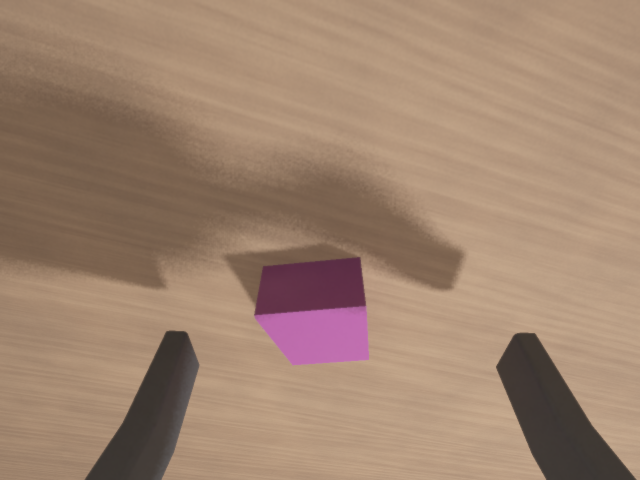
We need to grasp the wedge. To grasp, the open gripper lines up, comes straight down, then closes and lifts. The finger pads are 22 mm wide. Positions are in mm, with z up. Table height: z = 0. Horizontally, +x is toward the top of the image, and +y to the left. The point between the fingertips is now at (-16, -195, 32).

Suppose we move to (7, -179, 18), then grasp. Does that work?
No

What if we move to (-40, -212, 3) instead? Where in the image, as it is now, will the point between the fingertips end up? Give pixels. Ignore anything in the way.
(378, 325)

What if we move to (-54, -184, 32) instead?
(315, 404)

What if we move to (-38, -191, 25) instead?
(334, 368)
